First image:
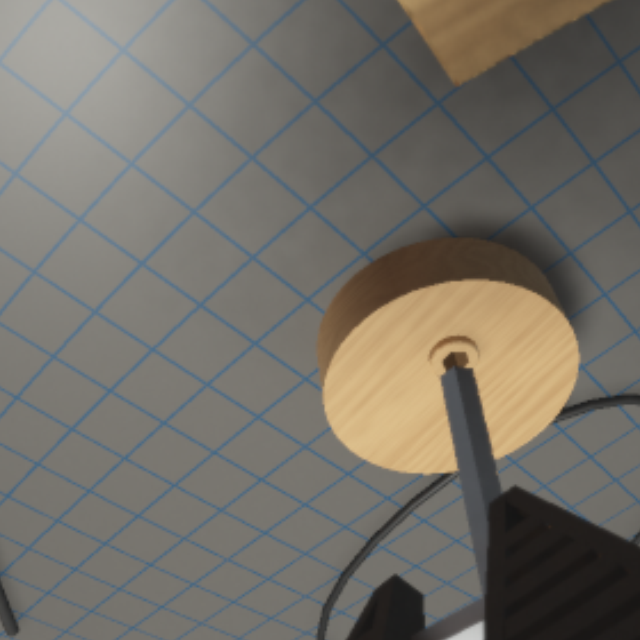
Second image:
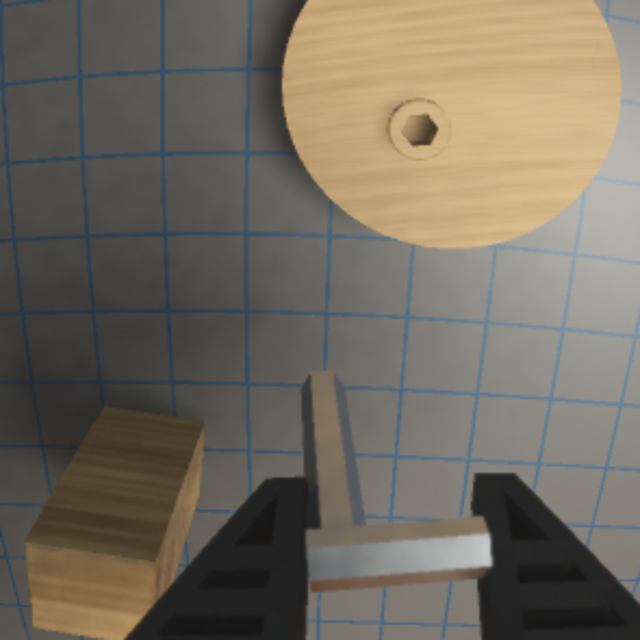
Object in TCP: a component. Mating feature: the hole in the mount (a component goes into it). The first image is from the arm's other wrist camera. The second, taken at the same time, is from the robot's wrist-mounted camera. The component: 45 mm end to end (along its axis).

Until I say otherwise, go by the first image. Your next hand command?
Tilt the component's rear end 4.0 deg right and 2.3 deg toward the camera, pivoting on its tip. Turn it 4.3 deg counterclockwise, as seen from its rear end. Shift the component 0.5 mm right and 36.6 mm away from the camera. Then guide it straight in.
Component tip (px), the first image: (457, 377)
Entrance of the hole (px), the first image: (455, 361)
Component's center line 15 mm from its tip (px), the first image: (473, 449)
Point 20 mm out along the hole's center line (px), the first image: (475, 423)
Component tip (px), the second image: (322, 386)
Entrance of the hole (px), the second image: (420, 130)
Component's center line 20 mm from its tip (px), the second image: (329, 453)
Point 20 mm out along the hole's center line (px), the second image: (429, 142)
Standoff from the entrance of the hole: 42.2 mm
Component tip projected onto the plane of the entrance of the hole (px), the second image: (331, 298)
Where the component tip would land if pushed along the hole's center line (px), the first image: (412, 235)
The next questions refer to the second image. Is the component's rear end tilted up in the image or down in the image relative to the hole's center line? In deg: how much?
0.2 deg up
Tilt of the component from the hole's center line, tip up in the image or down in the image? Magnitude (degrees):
0.2 deg down
